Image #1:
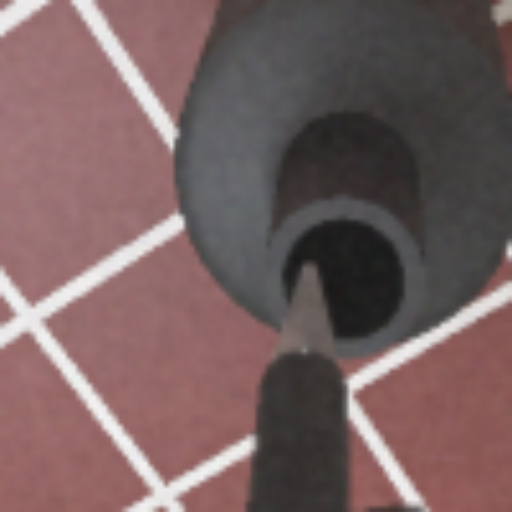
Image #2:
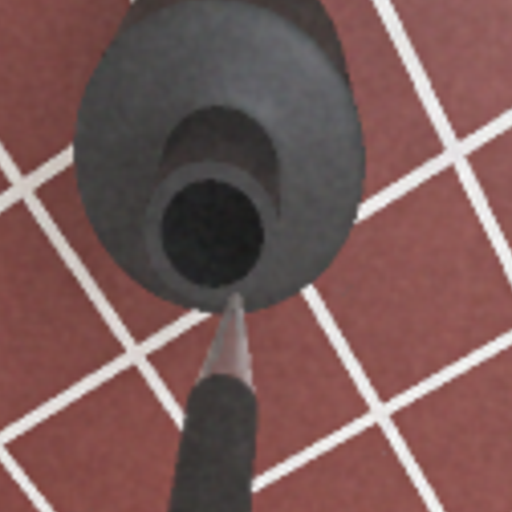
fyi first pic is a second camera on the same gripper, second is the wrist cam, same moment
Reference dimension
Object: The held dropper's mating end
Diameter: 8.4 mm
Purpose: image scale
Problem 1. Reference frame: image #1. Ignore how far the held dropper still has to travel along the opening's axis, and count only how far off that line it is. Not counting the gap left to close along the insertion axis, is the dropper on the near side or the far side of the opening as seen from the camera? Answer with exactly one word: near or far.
near
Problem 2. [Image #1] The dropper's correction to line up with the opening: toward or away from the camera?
Away
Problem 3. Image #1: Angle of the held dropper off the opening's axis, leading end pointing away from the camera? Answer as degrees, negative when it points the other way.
2
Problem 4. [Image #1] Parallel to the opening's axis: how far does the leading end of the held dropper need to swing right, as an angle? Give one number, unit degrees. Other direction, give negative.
1
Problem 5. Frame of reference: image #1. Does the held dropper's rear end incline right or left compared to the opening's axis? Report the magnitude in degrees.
right, 1 degree
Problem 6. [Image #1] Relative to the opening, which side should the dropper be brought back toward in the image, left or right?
Right
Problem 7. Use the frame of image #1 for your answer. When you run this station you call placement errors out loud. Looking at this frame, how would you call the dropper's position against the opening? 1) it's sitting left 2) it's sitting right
1
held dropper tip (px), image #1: (309, 270)
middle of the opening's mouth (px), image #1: (344, 281)
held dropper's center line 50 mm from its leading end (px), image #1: (302, 427)
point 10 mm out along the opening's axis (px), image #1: (342, 308)
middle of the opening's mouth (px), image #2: (212, 234)
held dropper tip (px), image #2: (235, 298)
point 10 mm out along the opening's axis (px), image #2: (209, 253)
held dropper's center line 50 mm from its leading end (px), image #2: (218, 439)
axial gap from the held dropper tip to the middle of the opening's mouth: 12.7 mm
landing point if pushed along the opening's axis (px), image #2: (237, 273)
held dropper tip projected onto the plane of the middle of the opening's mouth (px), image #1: (313, 236)
